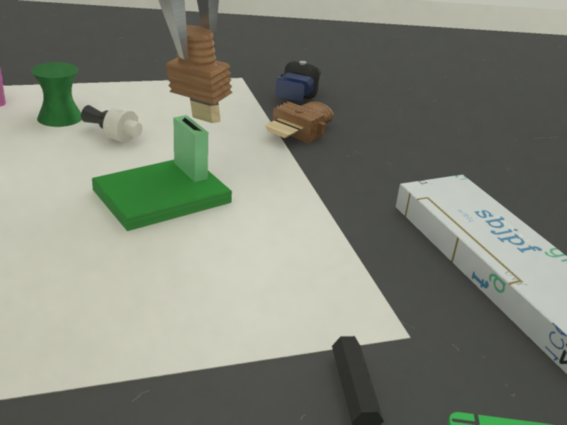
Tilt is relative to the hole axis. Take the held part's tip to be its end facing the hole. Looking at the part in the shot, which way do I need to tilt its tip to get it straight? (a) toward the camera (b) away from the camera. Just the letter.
a
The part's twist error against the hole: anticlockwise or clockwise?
The twist error is anticlockwise.
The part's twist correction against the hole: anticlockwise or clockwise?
The twist correction is clockwise.
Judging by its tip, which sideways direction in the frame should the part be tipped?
Left
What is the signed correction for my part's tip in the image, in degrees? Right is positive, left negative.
-7°
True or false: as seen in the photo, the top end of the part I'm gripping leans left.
True
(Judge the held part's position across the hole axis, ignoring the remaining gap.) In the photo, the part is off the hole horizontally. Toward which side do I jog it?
The left side
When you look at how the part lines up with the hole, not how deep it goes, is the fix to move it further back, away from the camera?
No
